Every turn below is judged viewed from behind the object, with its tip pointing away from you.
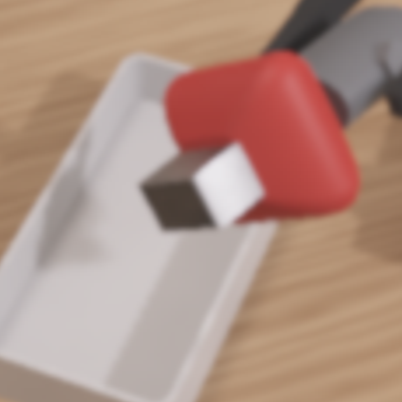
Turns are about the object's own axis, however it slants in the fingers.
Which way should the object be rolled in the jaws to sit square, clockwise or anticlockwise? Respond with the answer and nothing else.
anticlockwise
